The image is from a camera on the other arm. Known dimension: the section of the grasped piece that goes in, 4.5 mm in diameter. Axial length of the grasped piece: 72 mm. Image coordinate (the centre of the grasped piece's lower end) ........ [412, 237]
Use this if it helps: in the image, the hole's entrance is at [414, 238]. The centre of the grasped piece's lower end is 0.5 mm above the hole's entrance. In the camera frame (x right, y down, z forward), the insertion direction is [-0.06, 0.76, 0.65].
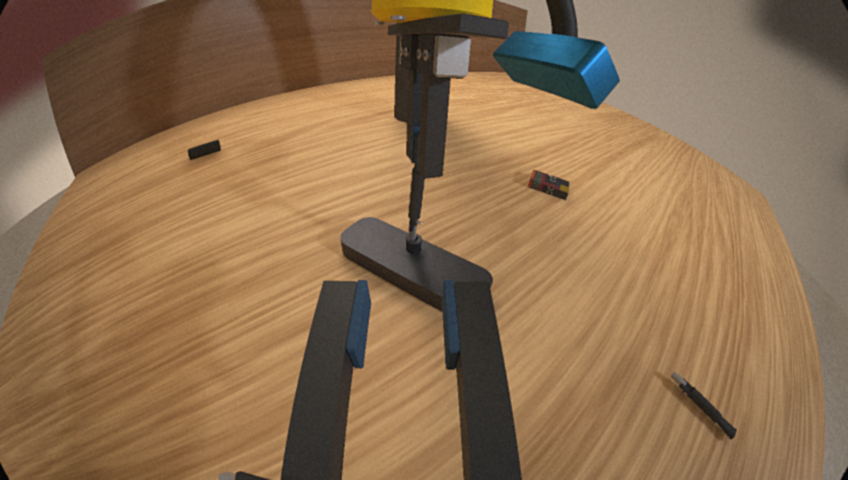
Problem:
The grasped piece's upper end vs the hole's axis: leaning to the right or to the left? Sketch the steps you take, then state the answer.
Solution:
Lower end at [412, 237]
30 mm back along its center line: [415, 201]
If it were straight, that would be at [413, 196]
The difference has a component of 2.1 px to the right
At about 1.81 px/mm, that's 2.1 / 1.81 = 1.2 mm
Its upper end leans asin(1.2 / 30) = 2° that way, so its lower end points to the left
=> Right

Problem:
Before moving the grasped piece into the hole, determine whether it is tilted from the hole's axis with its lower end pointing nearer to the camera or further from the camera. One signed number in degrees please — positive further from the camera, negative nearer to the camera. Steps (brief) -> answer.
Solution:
If it were straight, the grasped piece would be seen about 50° from end-on
It's seen about 42° from end-on
Its upper end leans 50 - 42 = 8° nearer to the camera, so its lower end points further from the camera
=> 8
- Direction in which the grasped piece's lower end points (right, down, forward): [-0.10, 0.66, 0.74]
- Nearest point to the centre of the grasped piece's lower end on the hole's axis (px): [414, 237]
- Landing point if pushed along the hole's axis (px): [411, 238]
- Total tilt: 8°
